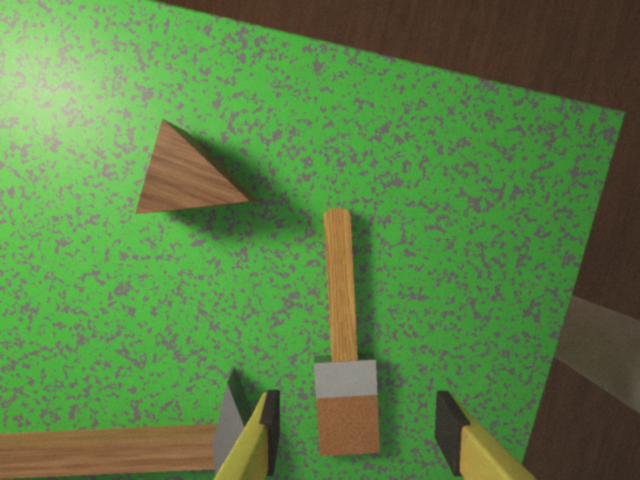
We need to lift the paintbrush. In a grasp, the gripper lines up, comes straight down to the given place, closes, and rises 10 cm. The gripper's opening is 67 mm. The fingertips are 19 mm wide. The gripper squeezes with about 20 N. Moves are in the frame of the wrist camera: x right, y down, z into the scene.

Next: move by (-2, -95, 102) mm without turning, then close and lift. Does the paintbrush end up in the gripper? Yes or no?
Yes
